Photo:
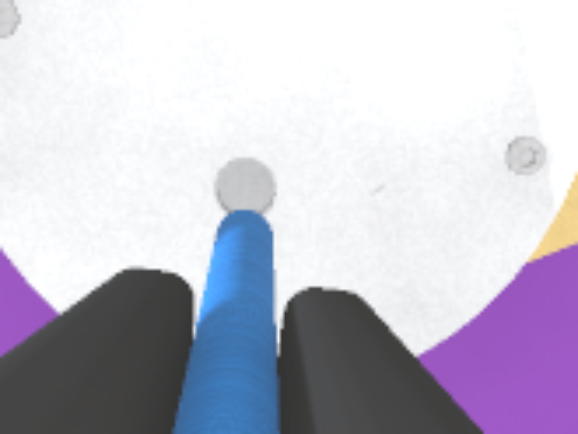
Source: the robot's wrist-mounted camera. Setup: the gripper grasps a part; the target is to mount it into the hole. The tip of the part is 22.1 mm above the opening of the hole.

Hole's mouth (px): [245, 189]
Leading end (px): [244, 238]
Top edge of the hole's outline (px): [245, 159]
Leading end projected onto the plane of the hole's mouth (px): [248, 204]
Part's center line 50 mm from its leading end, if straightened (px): [228, 386]
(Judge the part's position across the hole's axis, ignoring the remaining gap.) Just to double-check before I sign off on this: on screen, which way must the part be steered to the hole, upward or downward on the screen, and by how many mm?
Upward, 2.0 mm
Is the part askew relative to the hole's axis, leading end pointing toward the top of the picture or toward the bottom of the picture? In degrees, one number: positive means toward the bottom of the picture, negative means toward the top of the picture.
0.0
